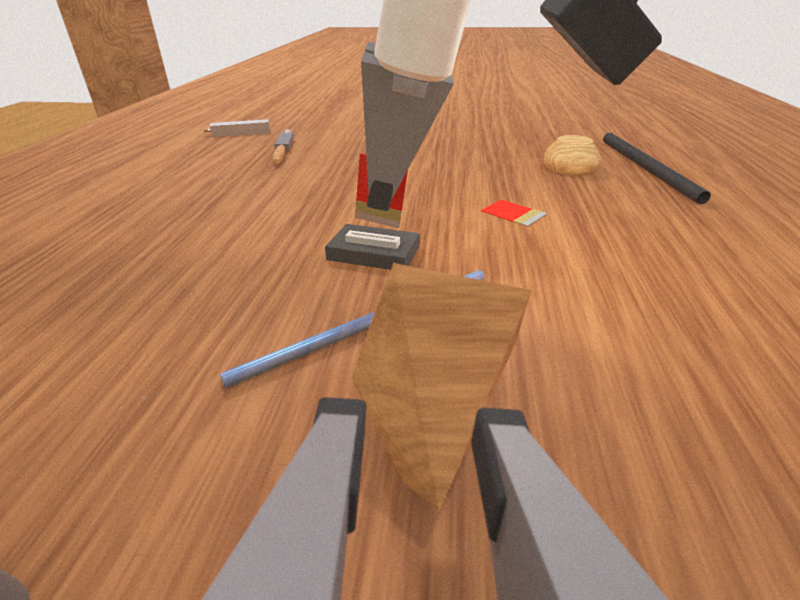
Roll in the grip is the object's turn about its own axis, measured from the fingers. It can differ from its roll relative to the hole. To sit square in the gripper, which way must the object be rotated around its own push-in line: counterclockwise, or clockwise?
It must be rotated counterclockwise, by 13 degrees.
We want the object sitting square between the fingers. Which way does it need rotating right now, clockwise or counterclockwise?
It needs rotating counterclockwise, by 13°.
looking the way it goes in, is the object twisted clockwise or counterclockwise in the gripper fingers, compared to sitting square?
clockwise
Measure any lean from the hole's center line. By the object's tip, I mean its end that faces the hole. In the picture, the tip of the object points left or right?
left
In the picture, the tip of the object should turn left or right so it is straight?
right
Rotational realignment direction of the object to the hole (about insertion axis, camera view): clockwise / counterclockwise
clockwise
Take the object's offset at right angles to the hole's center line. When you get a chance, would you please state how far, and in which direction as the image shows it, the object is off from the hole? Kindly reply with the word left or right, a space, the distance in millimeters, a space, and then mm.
right 3 mm
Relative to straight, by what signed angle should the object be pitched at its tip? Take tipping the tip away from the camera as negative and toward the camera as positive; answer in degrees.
+6°
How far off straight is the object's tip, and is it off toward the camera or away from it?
6°, away from the camera
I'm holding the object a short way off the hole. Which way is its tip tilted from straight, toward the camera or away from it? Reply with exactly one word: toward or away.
away
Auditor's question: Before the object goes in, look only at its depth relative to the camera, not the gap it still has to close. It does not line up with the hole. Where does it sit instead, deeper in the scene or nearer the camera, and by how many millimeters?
Nearer the camera, 6 mm
